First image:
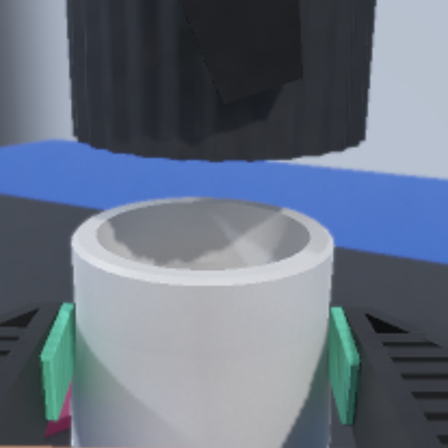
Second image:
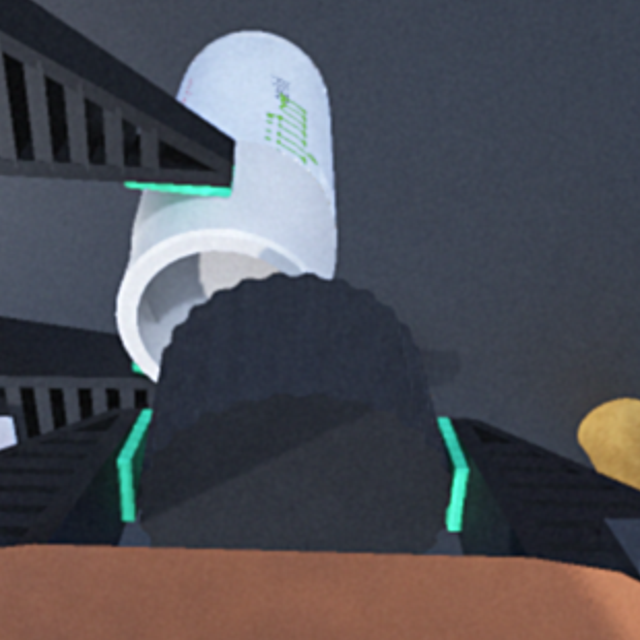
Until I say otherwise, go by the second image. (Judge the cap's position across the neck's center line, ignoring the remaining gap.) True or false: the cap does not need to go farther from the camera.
True
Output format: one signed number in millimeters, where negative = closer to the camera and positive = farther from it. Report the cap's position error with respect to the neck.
2.1
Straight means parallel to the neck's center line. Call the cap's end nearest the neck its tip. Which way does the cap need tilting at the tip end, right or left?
Right
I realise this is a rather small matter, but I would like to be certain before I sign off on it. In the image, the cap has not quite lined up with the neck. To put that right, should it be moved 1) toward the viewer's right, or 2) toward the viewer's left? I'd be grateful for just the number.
2
